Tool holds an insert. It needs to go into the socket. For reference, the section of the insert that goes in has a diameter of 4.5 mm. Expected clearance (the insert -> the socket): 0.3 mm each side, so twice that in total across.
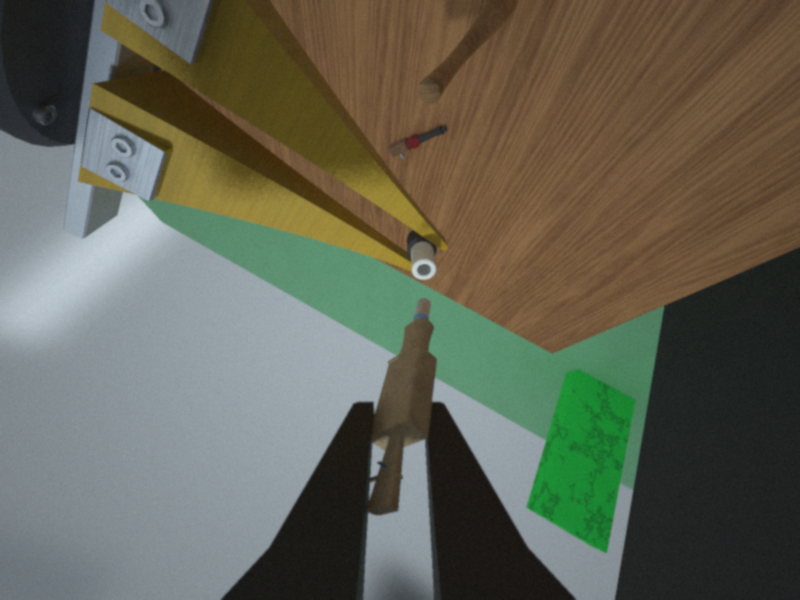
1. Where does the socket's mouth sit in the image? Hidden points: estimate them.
(424, 270)

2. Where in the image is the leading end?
(424, 303)

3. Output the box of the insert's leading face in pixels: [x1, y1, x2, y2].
[417, 297, 431, 309]

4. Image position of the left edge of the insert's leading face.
(417, 303)

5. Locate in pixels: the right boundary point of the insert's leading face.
(431, 303)

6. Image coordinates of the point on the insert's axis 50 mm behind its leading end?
(392, 458)

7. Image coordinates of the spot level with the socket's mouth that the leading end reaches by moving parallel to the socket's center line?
(421, 272)

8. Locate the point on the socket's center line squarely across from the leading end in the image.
(427, 301)

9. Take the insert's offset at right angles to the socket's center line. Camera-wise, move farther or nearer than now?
Nearer

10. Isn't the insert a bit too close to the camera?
No

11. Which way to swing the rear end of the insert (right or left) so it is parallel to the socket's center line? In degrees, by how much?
Right, 10°

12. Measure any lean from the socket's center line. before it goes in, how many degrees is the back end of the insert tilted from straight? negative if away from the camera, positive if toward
+3°

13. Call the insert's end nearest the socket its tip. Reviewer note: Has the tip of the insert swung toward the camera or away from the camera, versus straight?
The tip has swung 3° away from the camera.

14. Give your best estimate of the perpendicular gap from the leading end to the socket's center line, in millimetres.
1 mm
